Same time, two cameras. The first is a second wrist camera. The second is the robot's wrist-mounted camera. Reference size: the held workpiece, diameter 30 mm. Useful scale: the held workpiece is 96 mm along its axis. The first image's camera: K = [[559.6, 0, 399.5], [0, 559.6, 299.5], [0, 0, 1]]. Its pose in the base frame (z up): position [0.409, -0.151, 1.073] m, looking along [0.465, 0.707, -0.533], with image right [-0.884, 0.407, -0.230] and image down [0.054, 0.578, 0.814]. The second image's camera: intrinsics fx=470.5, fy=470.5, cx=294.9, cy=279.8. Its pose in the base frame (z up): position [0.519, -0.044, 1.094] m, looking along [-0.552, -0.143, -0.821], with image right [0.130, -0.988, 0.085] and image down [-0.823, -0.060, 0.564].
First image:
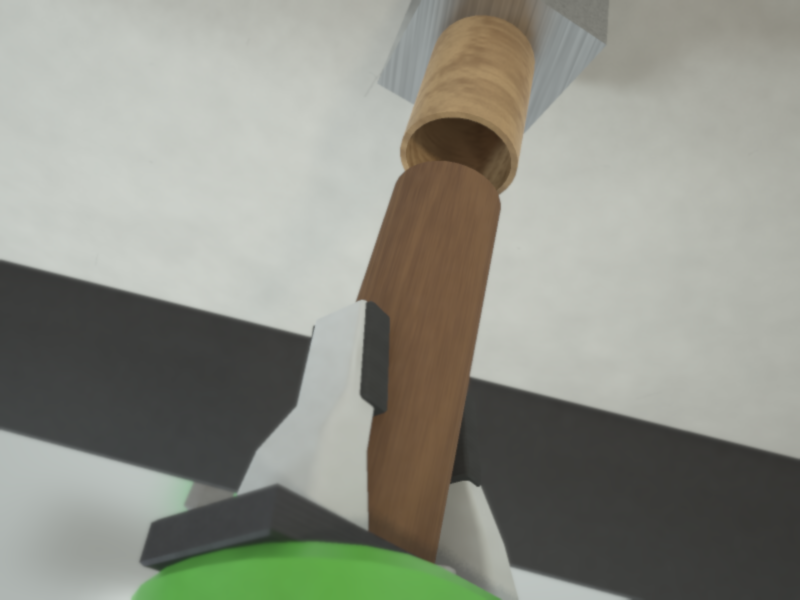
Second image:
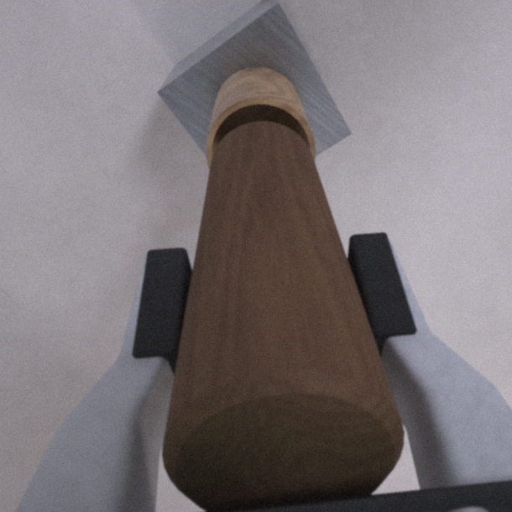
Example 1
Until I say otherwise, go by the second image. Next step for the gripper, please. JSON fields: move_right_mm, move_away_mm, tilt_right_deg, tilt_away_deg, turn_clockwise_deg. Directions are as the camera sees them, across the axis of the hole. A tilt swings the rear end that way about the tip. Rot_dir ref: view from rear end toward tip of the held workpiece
{"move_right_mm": -0.1, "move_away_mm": 0.2, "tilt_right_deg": 0, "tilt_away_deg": 0, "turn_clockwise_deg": 0}
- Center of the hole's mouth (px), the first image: (457, 161)
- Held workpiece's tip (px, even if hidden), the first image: (447, 198)
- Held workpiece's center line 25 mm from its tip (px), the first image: (429, 268)
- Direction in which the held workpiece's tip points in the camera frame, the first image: [0.23, -0.81, 0.53]
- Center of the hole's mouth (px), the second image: (261, 154)
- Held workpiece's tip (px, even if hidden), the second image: (263, 172)
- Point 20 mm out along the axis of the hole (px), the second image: (263, 179)
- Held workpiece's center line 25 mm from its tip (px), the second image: (266, 210)
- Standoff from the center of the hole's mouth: 15.0 mm
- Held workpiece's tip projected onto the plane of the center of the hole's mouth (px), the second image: (261, 154)
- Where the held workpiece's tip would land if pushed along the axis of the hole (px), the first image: (456, 161)
